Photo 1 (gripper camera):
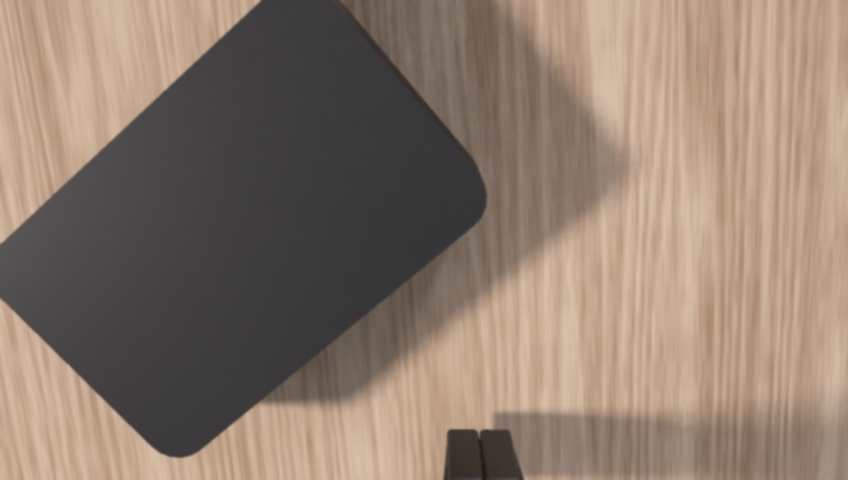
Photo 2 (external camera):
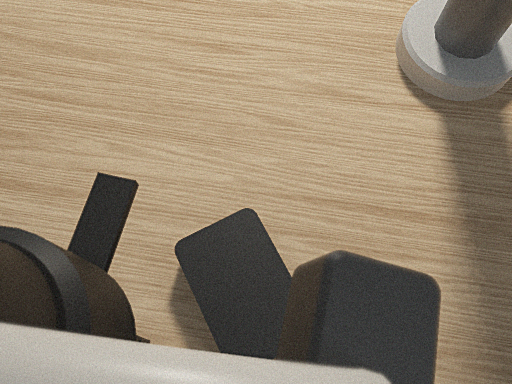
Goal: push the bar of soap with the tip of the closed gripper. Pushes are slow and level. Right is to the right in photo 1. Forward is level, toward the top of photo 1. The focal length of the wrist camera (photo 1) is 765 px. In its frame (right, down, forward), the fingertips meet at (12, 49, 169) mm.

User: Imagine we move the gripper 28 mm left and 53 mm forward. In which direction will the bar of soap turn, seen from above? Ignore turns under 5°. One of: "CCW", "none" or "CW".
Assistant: CCW
